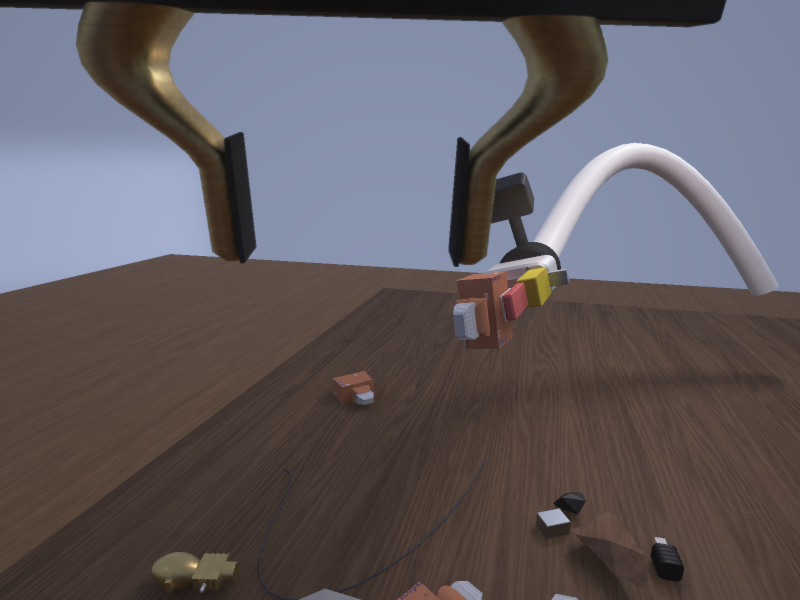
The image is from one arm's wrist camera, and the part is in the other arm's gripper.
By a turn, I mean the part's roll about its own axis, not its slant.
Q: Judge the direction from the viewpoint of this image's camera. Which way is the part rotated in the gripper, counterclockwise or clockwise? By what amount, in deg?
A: clockwise, 5 deg
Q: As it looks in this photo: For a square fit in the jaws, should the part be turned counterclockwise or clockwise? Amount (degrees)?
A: counterclockwise, 5 deg
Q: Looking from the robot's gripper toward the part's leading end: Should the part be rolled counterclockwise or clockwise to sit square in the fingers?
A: clockwise
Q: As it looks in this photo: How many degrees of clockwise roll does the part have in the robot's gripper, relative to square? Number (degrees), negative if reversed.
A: 5
